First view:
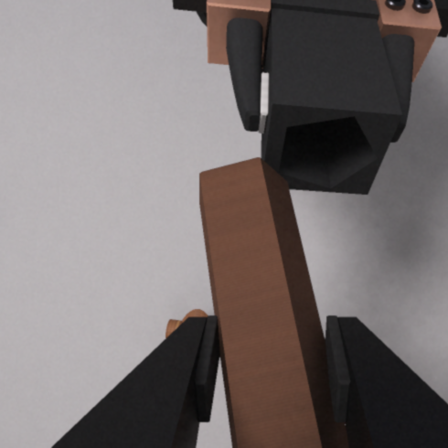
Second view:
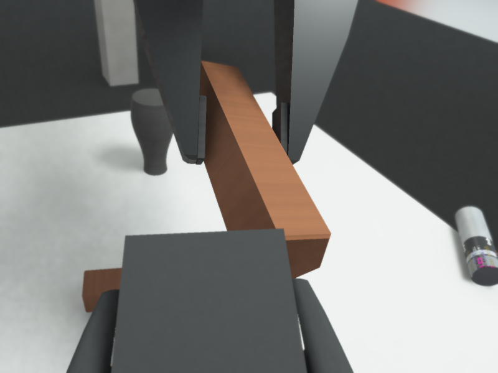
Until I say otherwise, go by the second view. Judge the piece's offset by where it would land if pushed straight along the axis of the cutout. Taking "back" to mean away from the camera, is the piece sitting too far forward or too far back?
too far back
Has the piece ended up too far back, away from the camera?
Yes
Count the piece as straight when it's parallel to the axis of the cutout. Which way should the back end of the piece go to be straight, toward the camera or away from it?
Toward the camera, by 8°.
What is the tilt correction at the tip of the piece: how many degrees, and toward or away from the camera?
8° away from the camera
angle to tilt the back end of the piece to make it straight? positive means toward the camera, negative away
+8°
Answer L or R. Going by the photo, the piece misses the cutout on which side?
R
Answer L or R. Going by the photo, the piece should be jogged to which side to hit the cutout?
L
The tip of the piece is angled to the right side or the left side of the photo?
It is angled to the right side.
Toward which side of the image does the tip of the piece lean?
Right
